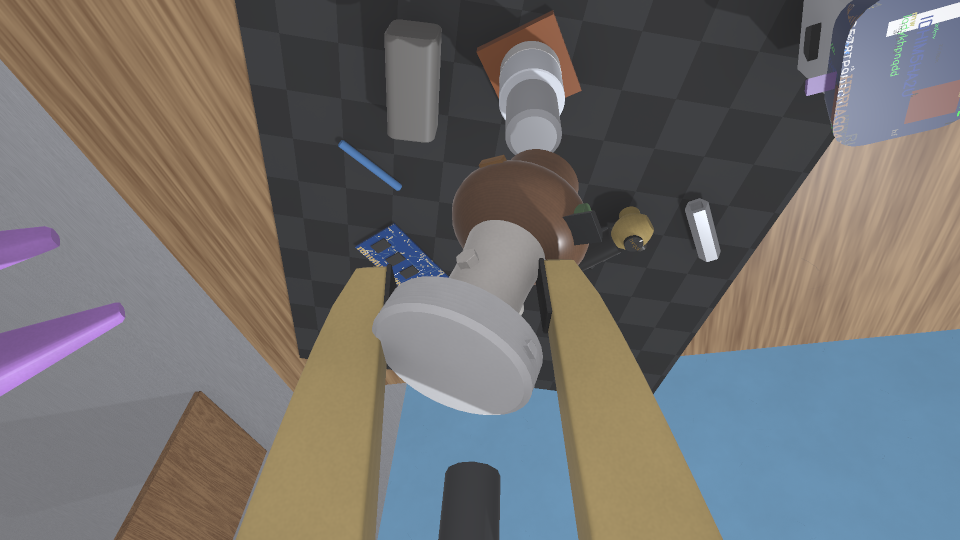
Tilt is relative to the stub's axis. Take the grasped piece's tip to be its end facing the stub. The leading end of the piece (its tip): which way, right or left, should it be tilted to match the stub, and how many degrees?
Left, 18°

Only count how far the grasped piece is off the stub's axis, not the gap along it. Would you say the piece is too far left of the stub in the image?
No

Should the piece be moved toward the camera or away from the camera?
toward the camera
